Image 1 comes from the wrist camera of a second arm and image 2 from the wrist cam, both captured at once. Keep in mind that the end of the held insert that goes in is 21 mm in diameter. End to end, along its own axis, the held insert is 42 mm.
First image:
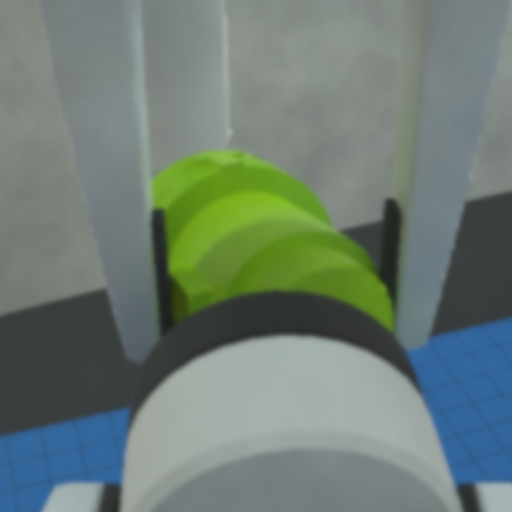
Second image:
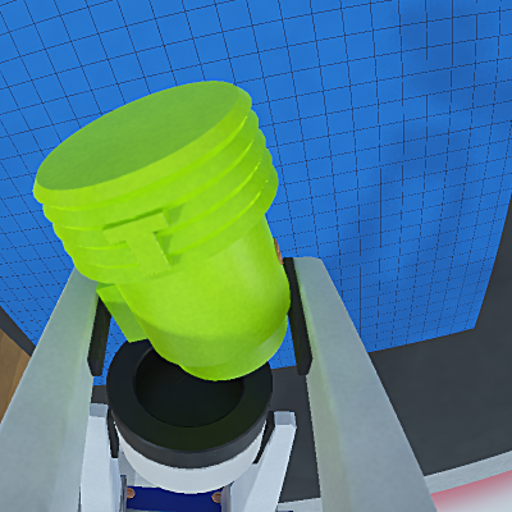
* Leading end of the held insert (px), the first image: x=326, y=341
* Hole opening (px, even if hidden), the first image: x=275, y=412
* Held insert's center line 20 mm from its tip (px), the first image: x=263, y=287
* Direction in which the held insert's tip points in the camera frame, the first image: [0.43, 0.39, -0.82]
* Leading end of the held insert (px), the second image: x=231, y=336
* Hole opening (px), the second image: x=189, y=378
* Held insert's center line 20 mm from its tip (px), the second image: x=190, y=250
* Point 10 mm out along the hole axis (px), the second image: x=188, y=349
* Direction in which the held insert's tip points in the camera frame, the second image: [0.36, 0.85, 0.39]
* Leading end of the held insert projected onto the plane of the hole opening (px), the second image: x=228, y=377
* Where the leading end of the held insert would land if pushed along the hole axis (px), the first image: x=341, y=408

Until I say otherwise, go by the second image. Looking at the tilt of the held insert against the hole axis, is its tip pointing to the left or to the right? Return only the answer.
Right

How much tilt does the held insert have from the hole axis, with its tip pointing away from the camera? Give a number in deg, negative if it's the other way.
-7

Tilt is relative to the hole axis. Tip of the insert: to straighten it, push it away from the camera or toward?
Away
